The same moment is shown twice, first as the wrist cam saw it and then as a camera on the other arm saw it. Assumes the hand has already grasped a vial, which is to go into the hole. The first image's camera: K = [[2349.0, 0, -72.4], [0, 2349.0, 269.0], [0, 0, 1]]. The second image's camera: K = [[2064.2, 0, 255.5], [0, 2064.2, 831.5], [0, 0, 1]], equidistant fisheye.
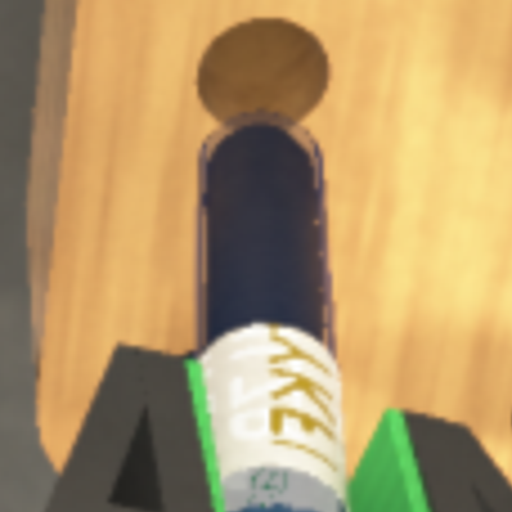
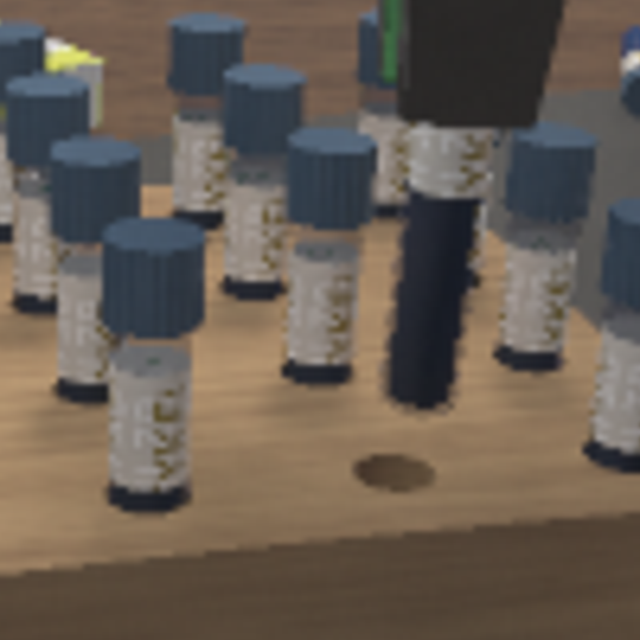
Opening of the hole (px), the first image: (262, 76)
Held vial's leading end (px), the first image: (259, 159)
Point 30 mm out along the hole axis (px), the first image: (316, 303)
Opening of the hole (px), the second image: (394, 472)
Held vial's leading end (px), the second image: (416, 400)
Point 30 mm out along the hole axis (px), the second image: (415, 231)
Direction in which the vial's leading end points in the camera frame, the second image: [-0.07, 0.74, 0.67]
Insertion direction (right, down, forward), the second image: [-0.05, 0.80, 0.60]
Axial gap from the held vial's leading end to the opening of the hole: 0.010 m
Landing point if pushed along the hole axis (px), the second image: (409, 476)
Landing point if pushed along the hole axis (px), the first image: (244, 93)
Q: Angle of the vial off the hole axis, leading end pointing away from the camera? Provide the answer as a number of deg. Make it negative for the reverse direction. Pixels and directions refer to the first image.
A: 2
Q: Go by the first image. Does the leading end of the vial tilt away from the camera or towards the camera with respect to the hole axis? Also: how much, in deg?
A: Away, 2°
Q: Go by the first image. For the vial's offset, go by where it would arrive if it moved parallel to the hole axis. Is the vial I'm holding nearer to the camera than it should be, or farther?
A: It's farther than it should be.
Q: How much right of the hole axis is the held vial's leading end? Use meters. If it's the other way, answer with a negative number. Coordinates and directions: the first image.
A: -0.002
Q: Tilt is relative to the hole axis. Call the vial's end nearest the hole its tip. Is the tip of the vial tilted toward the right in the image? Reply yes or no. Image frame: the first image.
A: yes
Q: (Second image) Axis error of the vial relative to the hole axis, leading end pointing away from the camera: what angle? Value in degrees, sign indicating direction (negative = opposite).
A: 5
